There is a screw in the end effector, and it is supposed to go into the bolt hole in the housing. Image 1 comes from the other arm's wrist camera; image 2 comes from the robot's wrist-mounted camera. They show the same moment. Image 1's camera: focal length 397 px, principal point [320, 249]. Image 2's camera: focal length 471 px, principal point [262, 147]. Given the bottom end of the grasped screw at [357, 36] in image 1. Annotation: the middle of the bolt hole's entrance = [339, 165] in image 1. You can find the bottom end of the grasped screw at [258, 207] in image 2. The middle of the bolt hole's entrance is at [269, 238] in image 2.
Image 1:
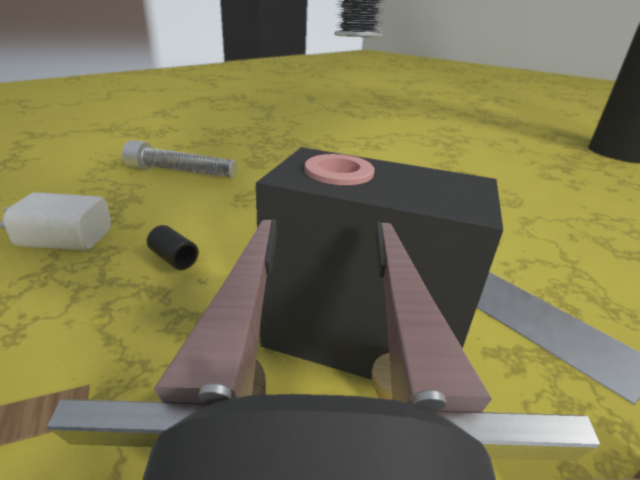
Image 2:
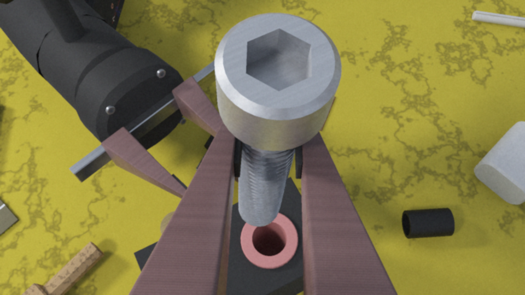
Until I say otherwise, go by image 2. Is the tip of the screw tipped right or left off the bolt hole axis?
Left
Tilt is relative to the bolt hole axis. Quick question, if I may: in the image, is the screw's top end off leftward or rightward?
It is off 3° rightward.
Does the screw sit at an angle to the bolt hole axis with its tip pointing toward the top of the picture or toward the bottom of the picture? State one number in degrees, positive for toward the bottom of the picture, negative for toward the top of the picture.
0
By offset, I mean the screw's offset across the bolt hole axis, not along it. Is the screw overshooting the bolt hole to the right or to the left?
left
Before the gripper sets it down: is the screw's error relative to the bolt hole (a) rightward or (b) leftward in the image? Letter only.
b
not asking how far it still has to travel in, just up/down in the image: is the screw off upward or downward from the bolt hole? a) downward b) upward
b
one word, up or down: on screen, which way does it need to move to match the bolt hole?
down
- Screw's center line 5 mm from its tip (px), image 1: [359, 18]
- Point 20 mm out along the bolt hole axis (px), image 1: [344, 112]
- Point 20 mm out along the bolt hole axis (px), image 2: [269, 228]
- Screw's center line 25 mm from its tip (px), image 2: [261, 186]
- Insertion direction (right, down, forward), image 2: [0.00, 0.41, 0.91]
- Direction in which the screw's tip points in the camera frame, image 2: [-0.05, 0.40, 0.91]
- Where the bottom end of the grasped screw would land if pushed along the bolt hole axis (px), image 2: [259, 234]
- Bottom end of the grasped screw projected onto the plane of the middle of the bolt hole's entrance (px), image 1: [345, 169]
